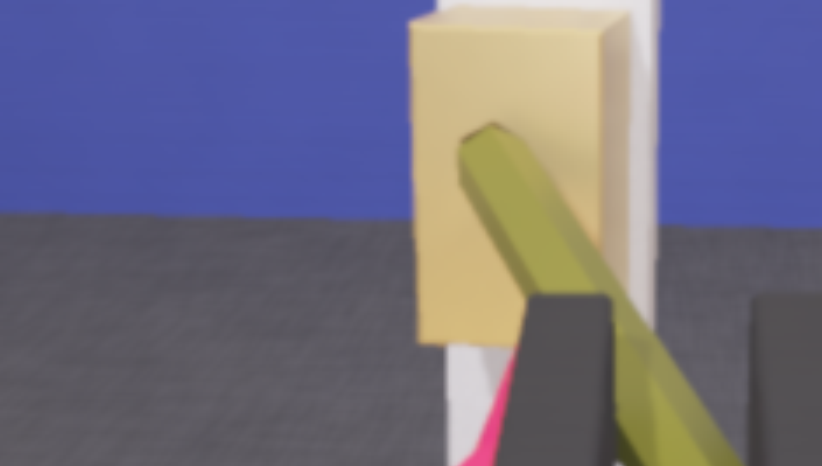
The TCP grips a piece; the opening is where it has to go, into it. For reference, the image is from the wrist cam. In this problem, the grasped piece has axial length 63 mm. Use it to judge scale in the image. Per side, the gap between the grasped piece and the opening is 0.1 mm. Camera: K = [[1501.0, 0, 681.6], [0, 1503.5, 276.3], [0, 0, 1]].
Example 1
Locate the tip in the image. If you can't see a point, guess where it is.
(490, 160)

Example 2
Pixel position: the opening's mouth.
(494, 160)

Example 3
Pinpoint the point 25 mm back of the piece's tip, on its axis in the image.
(562, 276)

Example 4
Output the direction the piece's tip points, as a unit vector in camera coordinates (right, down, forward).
[-0.38, -0.52, 0.76]

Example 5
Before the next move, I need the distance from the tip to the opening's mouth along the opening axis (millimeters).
3.6

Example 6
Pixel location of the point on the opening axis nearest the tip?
(486, 166)

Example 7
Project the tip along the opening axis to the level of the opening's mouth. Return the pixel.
(497, 154)

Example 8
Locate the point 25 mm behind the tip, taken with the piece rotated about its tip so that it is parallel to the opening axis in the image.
(430, 212)

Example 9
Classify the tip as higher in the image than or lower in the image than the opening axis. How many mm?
0.6 mm higher

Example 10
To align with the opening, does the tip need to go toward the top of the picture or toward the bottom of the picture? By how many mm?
0.6 mm down

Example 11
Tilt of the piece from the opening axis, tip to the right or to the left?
Left

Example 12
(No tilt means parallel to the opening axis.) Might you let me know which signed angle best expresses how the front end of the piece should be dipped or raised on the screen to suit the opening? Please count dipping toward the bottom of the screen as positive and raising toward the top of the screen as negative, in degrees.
+17°

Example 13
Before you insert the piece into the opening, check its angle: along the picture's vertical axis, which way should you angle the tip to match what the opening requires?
Down
